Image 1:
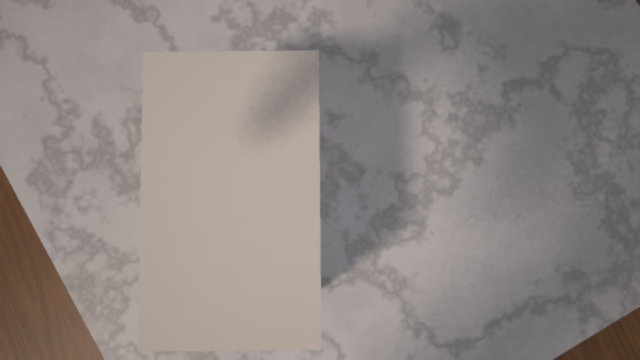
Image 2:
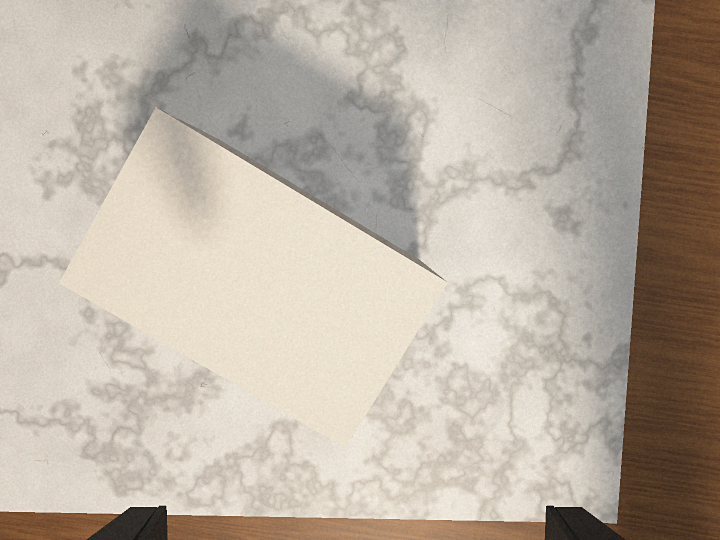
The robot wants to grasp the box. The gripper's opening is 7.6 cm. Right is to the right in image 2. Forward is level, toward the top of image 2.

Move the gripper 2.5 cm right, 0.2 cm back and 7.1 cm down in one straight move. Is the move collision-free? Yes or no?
Yes

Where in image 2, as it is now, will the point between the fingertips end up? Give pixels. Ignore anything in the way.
(433, 417)

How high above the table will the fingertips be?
9.6 cm
